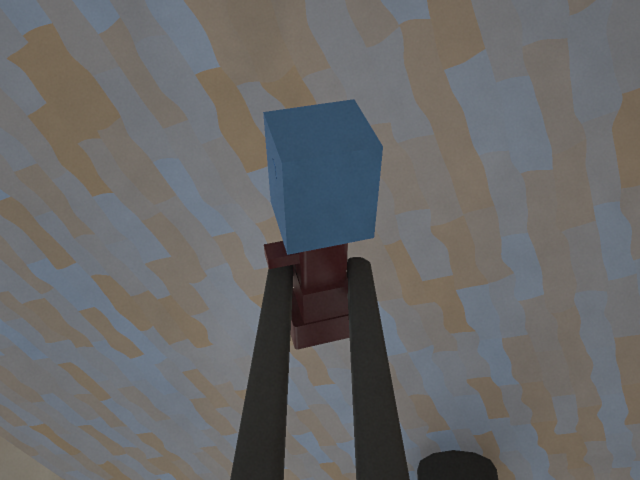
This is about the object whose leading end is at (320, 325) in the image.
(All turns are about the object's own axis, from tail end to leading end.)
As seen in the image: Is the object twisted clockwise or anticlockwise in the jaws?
Anticlockwise

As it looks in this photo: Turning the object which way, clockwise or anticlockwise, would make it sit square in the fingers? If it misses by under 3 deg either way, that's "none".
Clockwise

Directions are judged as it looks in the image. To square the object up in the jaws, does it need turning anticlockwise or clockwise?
Clockwise

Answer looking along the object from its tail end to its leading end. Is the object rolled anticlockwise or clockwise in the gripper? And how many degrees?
Anticlockwise, 15 deg
